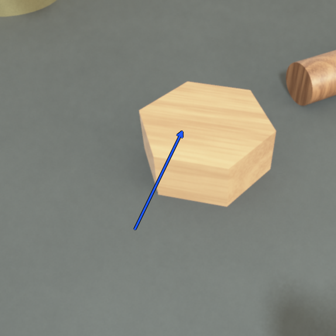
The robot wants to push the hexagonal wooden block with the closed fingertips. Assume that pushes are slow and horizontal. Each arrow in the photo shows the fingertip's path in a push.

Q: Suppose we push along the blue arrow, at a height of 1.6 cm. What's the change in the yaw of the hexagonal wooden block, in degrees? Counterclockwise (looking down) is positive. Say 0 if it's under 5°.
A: -39
